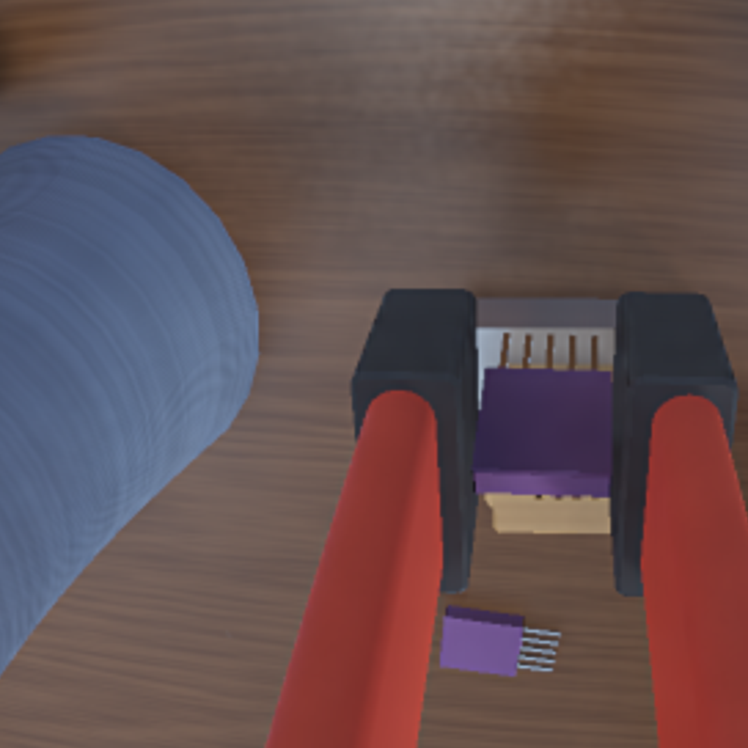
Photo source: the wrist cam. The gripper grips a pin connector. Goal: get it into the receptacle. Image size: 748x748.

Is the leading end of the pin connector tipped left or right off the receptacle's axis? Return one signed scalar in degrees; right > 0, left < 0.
0
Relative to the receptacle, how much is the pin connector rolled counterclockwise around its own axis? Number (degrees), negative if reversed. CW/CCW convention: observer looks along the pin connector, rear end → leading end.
-1
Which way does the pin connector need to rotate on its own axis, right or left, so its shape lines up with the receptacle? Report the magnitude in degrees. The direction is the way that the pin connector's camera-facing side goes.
Left, 1°
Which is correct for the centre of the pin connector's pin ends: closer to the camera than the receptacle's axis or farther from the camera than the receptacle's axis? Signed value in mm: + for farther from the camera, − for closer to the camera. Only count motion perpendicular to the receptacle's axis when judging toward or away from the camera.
-29.4
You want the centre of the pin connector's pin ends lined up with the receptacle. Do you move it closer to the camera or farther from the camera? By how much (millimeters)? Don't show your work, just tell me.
Farther, 29.4 mm
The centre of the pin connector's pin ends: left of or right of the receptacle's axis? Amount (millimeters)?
Left, 4.0 mm
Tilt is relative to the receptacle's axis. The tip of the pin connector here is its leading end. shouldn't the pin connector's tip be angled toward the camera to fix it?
no
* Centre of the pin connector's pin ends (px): (550, 336)
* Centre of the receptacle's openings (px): (576, 496)
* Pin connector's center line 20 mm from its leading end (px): (542, 464)
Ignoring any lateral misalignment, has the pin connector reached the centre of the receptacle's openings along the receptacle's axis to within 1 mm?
No
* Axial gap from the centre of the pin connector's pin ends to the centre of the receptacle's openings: 10.5 mm
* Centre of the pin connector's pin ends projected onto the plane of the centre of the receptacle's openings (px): (553, 300)
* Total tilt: 14°
